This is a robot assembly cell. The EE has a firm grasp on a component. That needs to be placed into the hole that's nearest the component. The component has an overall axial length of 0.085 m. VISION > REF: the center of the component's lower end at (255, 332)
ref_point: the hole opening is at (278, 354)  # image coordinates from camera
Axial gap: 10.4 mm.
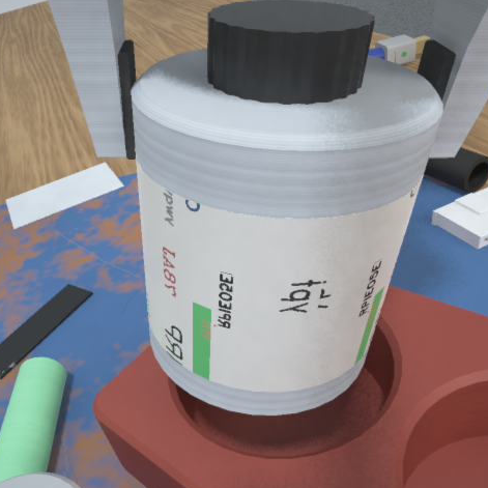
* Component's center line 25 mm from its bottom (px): (262, 264)
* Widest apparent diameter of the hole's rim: 220 px
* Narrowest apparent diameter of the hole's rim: 166 px
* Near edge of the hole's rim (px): (296, 450)
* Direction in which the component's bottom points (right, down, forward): [0.00, 0.78, 0.63]
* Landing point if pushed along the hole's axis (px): (259, 355)
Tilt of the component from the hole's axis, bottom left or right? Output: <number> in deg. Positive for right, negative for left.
-12
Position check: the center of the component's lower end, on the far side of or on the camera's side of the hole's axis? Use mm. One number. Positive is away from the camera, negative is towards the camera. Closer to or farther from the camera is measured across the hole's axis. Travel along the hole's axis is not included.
+0.9
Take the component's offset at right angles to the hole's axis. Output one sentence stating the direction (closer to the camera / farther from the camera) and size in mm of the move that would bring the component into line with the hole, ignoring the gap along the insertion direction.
Move it 0.9 mm closer to the camera.
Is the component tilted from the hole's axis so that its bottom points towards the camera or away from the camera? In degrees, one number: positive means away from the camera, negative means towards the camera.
-1
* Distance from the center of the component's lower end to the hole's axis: 5.9 mm
